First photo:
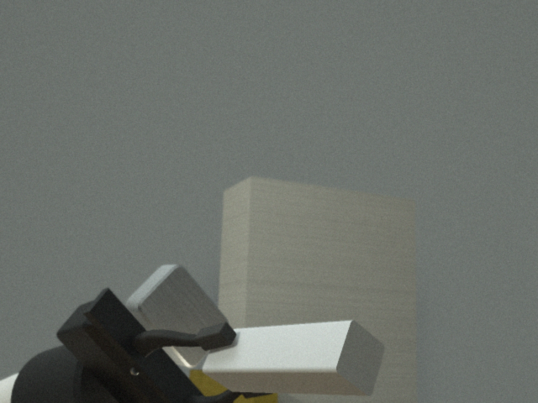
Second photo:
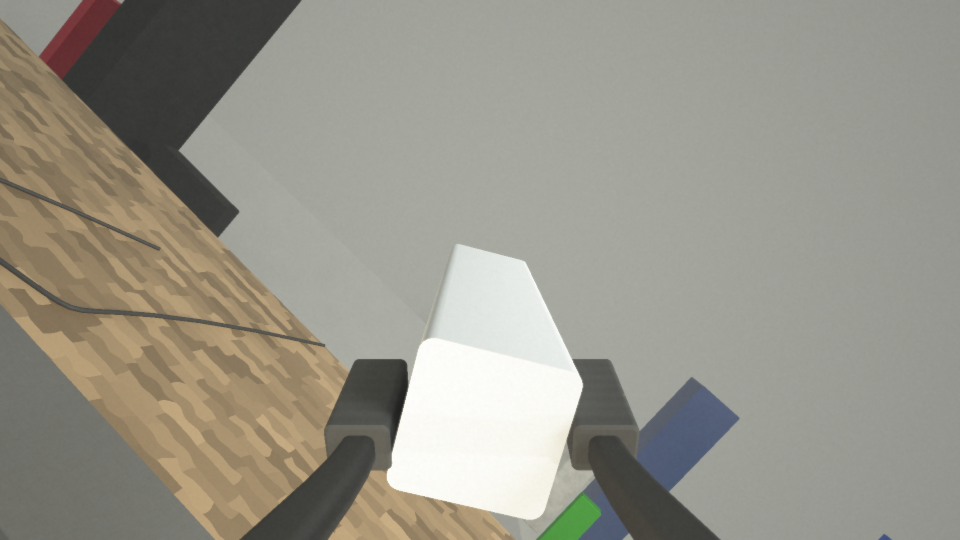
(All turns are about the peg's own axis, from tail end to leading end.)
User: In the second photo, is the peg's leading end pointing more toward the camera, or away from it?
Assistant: away

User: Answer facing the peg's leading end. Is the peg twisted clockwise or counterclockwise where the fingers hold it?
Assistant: counterclockwise
